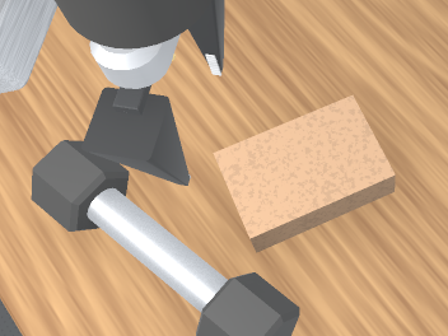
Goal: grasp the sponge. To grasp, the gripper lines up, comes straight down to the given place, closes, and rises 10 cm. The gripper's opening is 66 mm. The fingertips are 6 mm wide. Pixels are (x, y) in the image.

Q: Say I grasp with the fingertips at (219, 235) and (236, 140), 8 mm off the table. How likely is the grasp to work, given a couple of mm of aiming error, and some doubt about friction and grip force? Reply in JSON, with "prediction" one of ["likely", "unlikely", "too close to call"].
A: {"prediction": "unlikely"}
